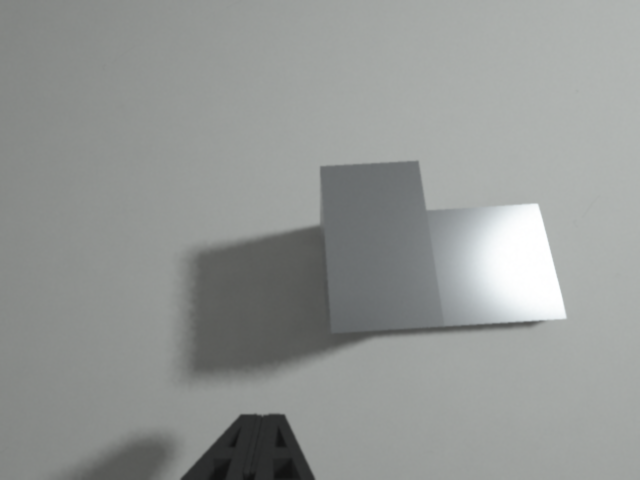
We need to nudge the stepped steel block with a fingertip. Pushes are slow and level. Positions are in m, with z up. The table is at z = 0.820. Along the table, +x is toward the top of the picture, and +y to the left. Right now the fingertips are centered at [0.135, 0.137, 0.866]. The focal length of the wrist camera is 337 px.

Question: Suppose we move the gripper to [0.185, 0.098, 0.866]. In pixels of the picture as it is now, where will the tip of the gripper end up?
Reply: [389, 256]

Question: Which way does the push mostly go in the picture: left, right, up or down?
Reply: up

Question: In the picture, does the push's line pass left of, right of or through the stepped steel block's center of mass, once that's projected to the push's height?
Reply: Left of it

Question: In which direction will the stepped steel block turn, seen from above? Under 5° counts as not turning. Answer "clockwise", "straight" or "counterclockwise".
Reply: clockwise

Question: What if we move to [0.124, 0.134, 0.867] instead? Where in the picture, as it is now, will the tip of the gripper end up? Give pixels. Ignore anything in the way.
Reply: [273, 466]

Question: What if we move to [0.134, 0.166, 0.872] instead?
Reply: [155, 433]

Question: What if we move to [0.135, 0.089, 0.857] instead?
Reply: [417, 417]
